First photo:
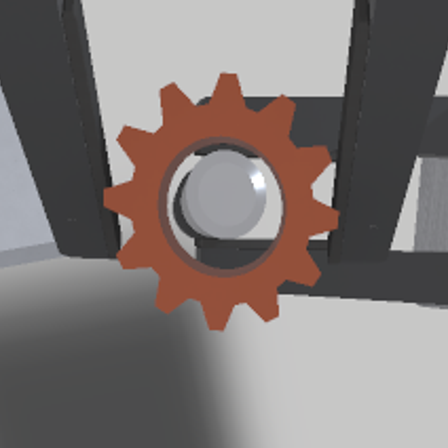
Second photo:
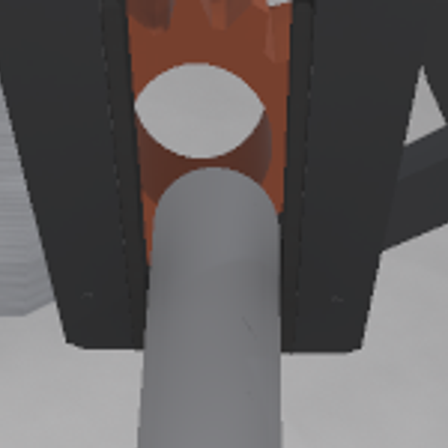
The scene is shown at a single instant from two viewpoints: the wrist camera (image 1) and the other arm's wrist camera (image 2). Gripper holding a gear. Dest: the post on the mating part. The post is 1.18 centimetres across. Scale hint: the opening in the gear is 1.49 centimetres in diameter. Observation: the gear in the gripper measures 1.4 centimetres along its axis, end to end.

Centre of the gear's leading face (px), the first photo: (224, 208)
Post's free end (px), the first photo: (227, 195)
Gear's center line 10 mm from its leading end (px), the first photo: (223, 208)
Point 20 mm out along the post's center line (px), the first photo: (237, 189)
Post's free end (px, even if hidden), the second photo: (216, 220)
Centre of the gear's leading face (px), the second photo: (199, 145)
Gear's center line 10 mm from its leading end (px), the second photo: (199, 102)
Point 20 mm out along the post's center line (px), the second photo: (220, 108)
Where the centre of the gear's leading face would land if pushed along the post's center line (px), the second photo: (195, 232)
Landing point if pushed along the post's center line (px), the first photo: (218, 210)

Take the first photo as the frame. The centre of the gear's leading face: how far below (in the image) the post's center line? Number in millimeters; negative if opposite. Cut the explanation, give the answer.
+2

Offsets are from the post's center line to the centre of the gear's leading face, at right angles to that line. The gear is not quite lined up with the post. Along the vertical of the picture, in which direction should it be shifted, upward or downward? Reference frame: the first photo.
Upward

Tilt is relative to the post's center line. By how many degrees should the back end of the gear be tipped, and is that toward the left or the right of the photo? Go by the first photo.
4.8°, toward the right.

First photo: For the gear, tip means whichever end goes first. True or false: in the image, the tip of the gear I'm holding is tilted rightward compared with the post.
True

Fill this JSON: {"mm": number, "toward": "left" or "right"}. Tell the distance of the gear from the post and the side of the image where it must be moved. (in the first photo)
{"mm": 1, "toward": "right"}

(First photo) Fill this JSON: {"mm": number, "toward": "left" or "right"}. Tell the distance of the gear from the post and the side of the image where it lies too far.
{"mm": 1, "toward": "left"}

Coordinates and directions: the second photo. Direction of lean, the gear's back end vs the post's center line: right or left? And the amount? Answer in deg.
1.4° left

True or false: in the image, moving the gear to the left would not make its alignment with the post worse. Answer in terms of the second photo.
False

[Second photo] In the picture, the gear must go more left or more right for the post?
More right

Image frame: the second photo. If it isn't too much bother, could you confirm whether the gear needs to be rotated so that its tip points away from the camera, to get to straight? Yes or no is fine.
Yes

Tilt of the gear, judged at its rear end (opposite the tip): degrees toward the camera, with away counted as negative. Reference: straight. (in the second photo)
-4.8°
